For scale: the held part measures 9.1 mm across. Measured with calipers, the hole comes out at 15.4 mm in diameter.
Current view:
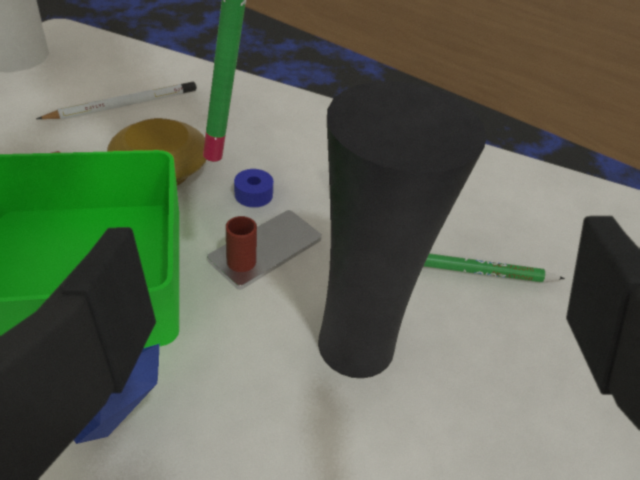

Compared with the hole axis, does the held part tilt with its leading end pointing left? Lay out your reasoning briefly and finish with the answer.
Leading end at (212, 157)
50 mm back along its center line: (226, 56)
If it were straight, that would be at (207, 58)
The difference has a component of 18.3 px right
At about 2.48 px/mm, that's 18.3 / 2.48 = 7.4 mm
Its back end leans asin(7.4 / 50) = 9° that way, so its leading end points left
=> yes

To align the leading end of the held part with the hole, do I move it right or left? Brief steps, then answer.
Leading end at (212, 157), hole at (241, 226)
Gap along the axis ≈ 70.3 mm
Pushed straight in, it lands at (217, 261)
Its miss has a component of 24.8 px left
Scale that way ≈ 1.79 px/mm
Offset = 24.8 / 1.79 = 13.9 mm
=> right

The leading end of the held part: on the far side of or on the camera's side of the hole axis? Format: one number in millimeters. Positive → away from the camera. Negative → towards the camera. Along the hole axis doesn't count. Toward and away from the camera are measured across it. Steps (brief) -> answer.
Leading end at (212, 157), hole at (241, 226)
Gap along the axis ≈ 70.3 mm
Pushed straight in, it lands at (217, 261)
Its miss has a component of 34.5 px towards the camera
Scale that way ≈ 1.25 px/mm
Offset = 34.5 / 1.25 = 27.6 mm
=> -27.6

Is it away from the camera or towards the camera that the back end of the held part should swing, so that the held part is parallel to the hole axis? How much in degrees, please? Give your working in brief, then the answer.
If it were straight, the held part would be seen about 53° from end-on
It's seen about 57° from end-on
Its back end leans 57 - 53 = 4° away from the camera, so its leading end points towards the camera
=> towards, 4 degrees

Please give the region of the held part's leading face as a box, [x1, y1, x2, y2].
[204, 153, 220, 162]

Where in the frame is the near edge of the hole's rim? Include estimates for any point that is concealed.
(241, 235)

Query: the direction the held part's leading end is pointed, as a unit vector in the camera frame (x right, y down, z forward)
[-0.23, 0.75, 0.63]
